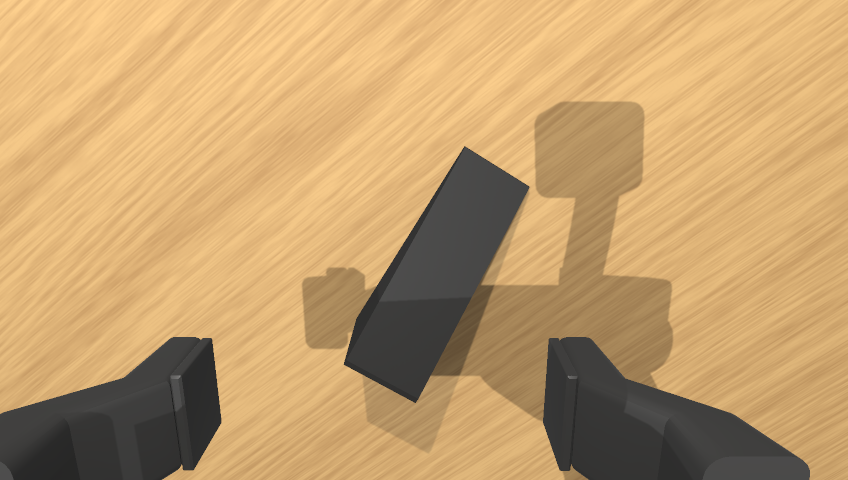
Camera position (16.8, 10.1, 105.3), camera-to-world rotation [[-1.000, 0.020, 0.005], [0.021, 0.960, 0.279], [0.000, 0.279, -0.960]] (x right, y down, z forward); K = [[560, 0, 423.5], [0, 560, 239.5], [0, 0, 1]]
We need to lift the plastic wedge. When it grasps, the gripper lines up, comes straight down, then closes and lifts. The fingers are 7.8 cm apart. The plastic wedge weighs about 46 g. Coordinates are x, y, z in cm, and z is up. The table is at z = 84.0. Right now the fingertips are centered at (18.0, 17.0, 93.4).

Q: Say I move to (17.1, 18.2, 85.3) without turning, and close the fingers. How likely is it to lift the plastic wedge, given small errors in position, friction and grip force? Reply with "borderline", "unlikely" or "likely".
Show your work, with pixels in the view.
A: Open fingertips: (319, 297) and (522, 297)
Their height above the table: 1.3 cm
Way in: clear.
The fingers overlap it by 2.5 cm from their tips.
Width at the pads: 4.6 cm
Once gripped, the pads press on it head-on.
Weight: about 46 g
Center of mass: (423, 290), 0.6 cm horizontally from the middle of where it's gripped
The pads can hold that.
Answer: likely

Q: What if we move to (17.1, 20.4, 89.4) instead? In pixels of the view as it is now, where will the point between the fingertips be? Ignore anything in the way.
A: (420, 408)

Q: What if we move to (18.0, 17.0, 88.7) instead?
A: (392, 304)

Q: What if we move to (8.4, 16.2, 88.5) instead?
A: (691, 271)
